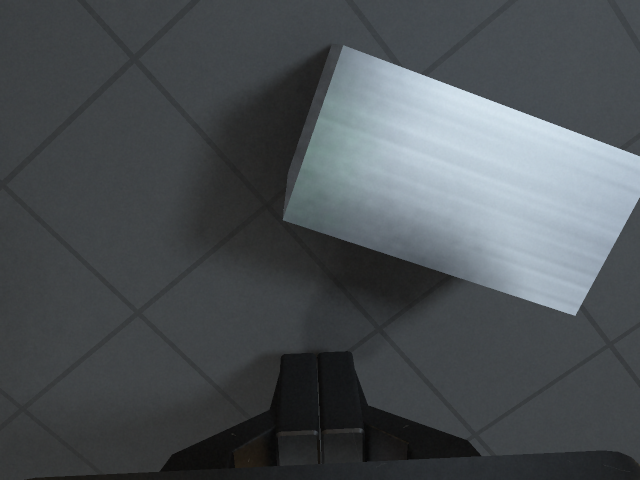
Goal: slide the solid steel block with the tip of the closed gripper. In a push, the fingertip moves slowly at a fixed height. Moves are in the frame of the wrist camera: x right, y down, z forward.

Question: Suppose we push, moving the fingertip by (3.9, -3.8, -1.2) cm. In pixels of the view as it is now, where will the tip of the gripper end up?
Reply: (512, 201)

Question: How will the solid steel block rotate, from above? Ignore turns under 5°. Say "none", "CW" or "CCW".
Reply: CCW

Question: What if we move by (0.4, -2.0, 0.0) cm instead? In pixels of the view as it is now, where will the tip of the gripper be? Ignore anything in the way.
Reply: (335, 286)

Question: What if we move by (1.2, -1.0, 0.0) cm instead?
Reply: (373, 334)
